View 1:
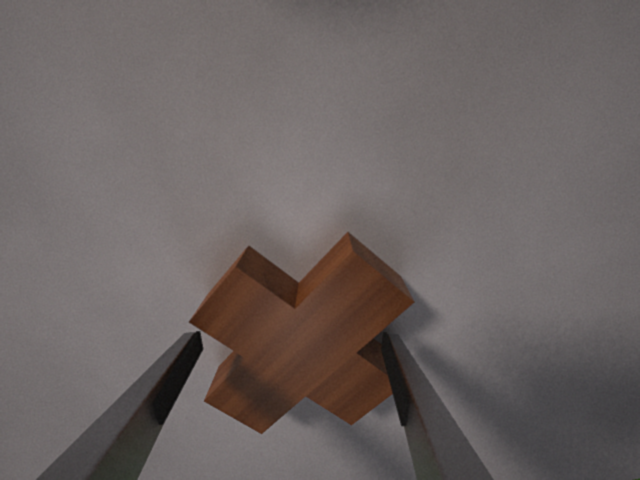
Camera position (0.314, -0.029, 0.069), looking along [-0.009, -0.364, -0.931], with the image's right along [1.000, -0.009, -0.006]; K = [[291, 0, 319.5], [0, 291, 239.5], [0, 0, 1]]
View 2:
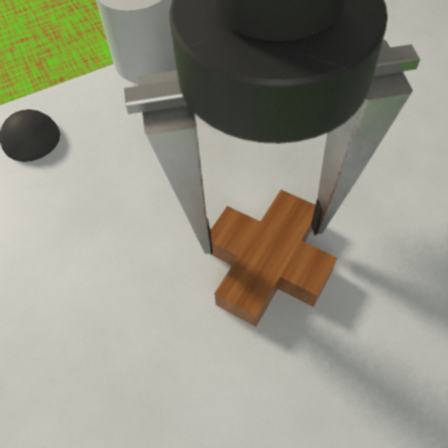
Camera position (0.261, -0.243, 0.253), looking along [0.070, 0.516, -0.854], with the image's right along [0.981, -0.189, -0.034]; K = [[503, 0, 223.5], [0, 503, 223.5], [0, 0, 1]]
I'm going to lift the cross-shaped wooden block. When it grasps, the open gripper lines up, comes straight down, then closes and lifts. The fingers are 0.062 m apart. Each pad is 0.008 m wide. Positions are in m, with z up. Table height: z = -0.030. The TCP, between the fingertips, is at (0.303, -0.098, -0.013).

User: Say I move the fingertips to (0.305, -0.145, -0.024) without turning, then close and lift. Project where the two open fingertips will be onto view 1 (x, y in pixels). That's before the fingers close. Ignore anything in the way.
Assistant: (232, 408) and (373, 409)

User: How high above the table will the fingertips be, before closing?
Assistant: 0.006 m

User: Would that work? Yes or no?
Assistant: No
